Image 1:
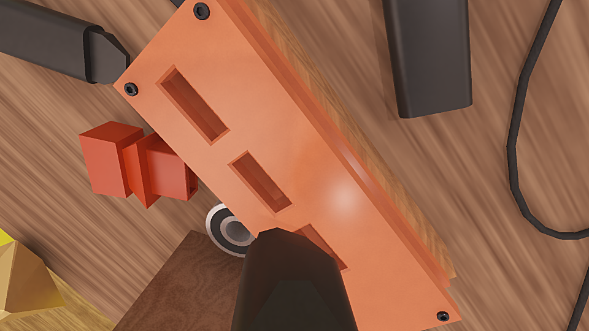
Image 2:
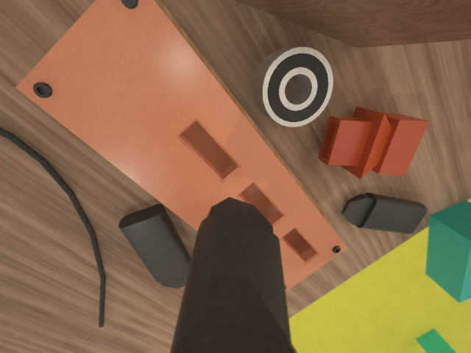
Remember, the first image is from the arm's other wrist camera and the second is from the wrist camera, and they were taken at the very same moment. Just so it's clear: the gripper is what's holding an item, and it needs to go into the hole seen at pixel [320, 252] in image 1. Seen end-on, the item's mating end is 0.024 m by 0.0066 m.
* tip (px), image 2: [240, 203]
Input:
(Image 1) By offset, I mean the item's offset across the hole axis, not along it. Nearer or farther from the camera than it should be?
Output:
nearer
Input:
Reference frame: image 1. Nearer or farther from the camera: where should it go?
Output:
farther
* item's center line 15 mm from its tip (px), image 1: [291, 261]
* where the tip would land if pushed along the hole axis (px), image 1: [296, 214]
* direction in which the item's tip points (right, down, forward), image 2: [0.05, -0.61, 0.79]
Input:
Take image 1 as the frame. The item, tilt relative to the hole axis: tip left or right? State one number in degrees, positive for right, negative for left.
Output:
-12.0
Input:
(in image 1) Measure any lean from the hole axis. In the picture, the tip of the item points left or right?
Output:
left
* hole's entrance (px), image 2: [210, 152]
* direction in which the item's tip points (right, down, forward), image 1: [-0.05, -0.28, 0.96]
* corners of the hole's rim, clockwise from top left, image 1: [291, 234], [309, 225], [347, 269], [329, 276]
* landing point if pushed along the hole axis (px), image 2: [234, 188]
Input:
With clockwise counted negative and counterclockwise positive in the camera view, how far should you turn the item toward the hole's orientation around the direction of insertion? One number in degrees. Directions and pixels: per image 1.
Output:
-30.2°
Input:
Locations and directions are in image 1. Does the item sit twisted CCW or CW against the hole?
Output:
It sits twisted 30.2° CCW.
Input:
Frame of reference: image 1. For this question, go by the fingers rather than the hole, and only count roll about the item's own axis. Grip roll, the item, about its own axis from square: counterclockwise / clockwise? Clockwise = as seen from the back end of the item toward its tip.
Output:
clockwise
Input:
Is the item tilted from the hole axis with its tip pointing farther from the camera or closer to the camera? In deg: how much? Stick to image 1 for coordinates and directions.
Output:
12.9 degrees farther
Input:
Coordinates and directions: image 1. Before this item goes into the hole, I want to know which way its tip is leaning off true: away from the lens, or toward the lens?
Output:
Away from the lens
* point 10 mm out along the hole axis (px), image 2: [213, 162]
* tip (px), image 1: [290, 235]
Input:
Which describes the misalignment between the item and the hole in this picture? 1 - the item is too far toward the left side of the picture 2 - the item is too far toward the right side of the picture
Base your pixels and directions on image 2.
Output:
2
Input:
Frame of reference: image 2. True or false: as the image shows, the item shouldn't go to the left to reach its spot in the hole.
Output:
False
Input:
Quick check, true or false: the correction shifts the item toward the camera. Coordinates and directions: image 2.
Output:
True
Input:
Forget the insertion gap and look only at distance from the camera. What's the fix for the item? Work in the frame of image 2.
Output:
Move it toward the camera.
